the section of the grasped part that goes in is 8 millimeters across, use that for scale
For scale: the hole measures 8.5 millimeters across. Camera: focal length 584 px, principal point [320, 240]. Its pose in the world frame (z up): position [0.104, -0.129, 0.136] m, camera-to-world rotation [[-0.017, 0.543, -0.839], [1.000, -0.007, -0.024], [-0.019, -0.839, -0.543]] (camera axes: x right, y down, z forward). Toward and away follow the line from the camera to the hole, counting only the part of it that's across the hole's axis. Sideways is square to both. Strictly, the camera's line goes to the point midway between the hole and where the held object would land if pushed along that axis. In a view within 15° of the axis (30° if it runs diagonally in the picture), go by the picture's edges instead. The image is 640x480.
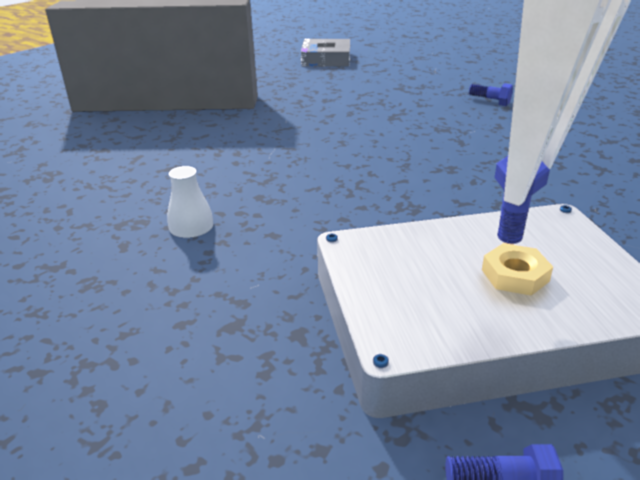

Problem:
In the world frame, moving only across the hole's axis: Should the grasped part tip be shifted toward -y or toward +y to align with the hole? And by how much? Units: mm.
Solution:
7.2 mm +y
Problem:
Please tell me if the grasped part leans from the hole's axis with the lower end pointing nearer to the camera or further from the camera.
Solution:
Further
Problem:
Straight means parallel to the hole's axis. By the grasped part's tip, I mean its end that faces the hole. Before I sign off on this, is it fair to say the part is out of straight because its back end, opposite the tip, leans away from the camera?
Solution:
No
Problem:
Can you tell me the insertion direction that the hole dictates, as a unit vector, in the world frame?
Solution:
[0.00, 0.00, -1.00]
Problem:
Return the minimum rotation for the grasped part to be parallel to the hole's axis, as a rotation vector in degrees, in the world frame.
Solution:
[-3, -7, 0]
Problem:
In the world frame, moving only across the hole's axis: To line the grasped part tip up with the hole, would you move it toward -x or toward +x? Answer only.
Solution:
-x
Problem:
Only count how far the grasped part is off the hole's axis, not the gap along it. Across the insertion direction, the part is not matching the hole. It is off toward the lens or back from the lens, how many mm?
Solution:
Toward the lens, 10.1 mm.
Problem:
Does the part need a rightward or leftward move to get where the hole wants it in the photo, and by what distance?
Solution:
Rightward, 3.9 mm
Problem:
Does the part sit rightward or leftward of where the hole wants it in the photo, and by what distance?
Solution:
Leftward, 3.9 mm
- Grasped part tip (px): [509, 236]
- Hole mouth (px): [518, 260]
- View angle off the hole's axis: 57°
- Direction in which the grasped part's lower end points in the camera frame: [0.07, 0.76, 0.65]
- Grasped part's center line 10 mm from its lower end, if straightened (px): [515, 208]
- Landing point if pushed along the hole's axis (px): [502, 275]
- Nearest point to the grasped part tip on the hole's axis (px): [525, 222]
